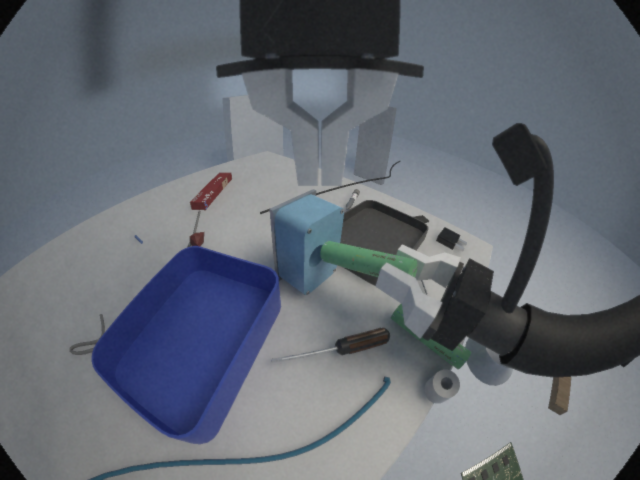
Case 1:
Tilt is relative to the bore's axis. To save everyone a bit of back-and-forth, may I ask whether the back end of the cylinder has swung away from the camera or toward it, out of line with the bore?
Toward
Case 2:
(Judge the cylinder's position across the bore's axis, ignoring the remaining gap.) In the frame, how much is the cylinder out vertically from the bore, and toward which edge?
10 mm, toward the top edge
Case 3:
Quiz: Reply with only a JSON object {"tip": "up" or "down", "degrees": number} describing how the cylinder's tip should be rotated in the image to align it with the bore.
{"tip": "up", "degrees": 12}
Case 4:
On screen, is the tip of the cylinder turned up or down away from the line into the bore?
down
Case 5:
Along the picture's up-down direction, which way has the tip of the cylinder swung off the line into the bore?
Downward
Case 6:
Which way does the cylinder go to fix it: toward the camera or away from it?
Toward the camera, 8 mm.
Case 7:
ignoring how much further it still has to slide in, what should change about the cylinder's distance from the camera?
make it closer
